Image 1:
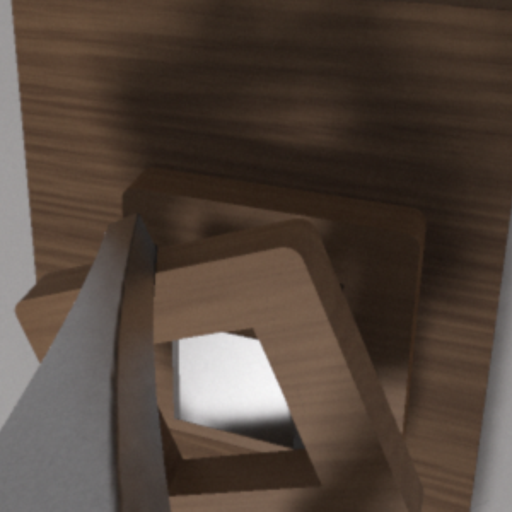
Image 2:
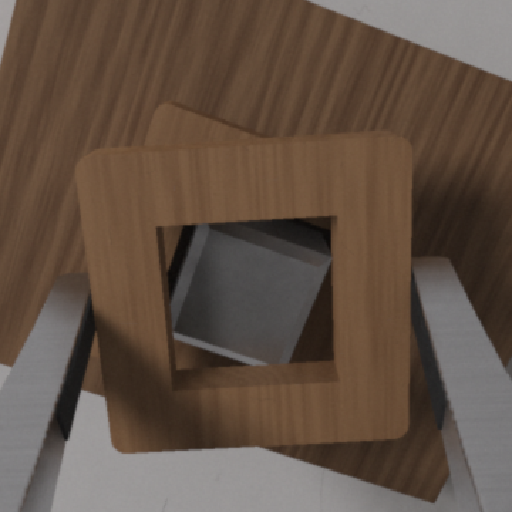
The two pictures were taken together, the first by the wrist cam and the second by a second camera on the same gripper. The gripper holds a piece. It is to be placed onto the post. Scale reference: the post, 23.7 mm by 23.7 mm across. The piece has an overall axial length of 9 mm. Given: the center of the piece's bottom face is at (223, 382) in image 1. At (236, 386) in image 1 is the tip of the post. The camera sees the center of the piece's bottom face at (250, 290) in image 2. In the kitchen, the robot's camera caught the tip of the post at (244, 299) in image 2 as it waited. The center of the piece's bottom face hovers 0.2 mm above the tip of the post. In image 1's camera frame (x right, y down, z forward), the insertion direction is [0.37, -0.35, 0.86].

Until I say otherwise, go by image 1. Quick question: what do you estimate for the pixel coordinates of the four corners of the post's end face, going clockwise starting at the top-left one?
(178, 323), (297, 349), (293, 448), (180, 419)
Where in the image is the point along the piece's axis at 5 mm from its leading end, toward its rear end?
(213, 401)
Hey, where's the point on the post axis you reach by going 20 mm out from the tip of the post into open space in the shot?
(194, 473)
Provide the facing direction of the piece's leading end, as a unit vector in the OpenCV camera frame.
[0.37, -0.35, 0.86]
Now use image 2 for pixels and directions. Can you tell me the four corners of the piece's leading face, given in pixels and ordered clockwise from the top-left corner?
(84, 149), (400, 129), (397, 414), (120, 429)
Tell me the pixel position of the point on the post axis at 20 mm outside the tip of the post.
(245, 342)
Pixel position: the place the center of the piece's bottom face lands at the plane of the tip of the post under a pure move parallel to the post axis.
(250, 289)
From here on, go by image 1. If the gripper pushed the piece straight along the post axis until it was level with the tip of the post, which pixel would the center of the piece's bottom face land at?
(223, 381)
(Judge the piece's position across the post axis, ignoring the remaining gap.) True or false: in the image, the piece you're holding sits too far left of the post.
True
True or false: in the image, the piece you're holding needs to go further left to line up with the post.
False
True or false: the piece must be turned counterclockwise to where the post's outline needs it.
False
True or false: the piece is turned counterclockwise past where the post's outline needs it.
True
